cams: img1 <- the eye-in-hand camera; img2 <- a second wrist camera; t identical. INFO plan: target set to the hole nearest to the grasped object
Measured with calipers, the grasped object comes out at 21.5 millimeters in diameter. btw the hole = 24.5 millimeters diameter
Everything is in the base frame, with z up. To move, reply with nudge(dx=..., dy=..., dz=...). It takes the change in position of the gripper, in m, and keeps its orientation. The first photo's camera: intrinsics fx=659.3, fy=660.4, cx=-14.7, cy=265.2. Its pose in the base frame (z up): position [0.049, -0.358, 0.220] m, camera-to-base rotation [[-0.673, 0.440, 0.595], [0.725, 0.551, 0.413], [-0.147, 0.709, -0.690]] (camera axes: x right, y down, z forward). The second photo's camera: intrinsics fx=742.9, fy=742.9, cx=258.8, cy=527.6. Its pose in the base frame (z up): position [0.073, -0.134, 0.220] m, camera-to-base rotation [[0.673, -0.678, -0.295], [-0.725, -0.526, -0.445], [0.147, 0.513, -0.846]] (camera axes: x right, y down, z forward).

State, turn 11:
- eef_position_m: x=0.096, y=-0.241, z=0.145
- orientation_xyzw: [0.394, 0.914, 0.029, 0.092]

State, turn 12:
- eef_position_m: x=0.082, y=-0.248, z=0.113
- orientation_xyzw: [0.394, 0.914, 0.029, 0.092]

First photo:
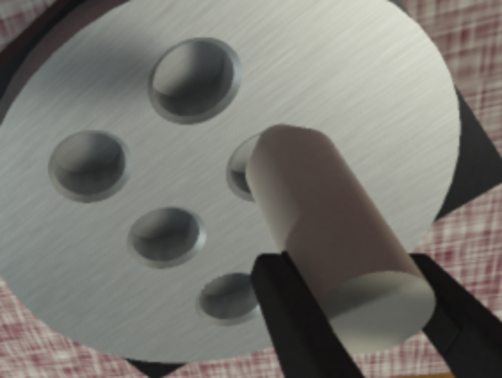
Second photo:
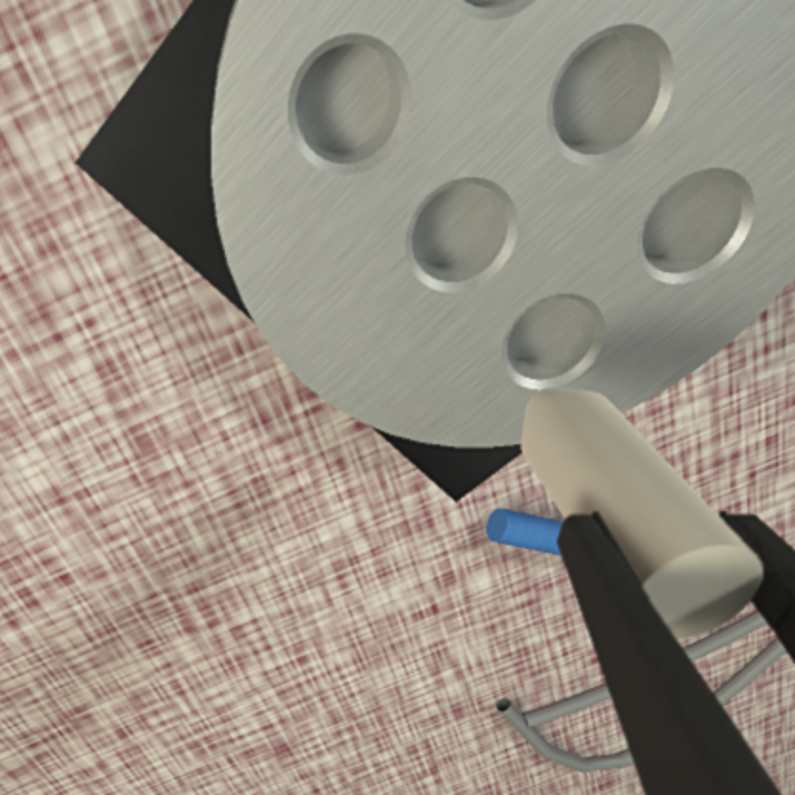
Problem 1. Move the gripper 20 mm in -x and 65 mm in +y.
nudge(dx=-0.020, dy=0.065, dz=0.000)
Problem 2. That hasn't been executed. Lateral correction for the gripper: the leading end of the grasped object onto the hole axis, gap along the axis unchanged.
nudge(dx=0.009, dy=-0.011, dz=0.002)
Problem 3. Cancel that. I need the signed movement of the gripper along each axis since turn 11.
x=-0.014, y=-0.007, z=-0.032
